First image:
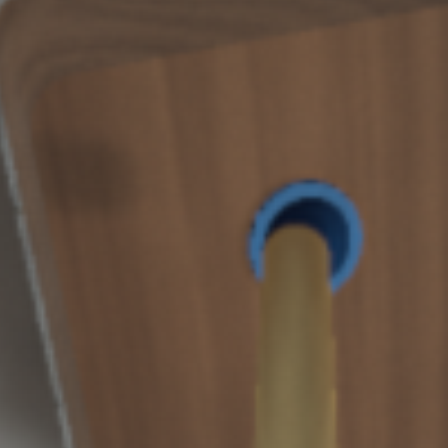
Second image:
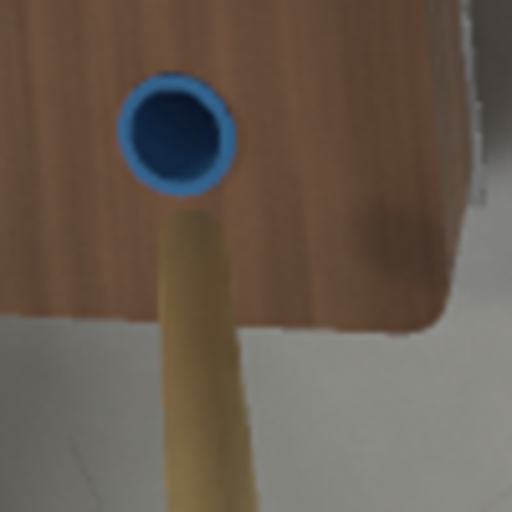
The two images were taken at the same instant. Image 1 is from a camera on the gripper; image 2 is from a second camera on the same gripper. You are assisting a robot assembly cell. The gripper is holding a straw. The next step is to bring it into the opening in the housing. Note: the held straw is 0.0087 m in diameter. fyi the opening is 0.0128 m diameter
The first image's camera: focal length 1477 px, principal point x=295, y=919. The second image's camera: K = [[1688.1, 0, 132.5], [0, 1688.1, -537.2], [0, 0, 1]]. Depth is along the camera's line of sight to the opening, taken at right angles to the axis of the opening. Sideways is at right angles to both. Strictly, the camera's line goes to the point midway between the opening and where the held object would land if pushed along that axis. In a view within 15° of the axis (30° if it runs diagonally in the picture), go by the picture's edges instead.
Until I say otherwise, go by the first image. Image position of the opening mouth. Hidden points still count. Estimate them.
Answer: x=306, y=244
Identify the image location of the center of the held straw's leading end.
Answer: x=295, y=260
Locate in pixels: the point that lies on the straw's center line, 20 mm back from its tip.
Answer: x=295, y=324
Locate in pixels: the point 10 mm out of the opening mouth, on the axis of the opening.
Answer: x=327, y=271
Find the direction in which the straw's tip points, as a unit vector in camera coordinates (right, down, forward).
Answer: [0.00, -0.70, 0.71]
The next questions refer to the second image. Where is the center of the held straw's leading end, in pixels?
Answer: x=192, y=243
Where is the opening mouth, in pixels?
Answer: x=175, y=135
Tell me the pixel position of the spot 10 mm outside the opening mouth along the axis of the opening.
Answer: x=156, y=165
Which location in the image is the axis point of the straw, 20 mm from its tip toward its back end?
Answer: x=198, y=326
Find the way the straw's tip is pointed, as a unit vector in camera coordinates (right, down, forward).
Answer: [0.00, 0.00, 1.00]
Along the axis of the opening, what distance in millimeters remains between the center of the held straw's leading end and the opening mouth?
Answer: 19.0 mm
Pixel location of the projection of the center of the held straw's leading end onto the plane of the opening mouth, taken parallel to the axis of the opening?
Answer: x=225, y=181
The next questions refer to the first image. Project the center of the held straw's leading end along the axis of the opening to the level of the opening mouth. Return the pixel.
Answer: x=258, y=209
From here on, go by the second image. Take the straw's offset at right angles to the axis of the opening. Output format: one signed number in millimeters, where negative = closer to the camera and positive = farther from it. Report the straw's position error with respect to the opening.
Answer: 1.3
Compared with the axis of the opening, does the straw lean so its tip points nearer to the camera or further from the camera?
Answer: further
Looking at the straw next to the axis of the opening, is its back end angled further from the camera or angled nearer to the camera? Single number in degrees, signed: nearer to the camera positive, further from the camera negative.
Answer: 8
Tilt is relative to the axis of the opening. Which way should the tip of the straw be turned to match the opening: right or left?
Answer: Right
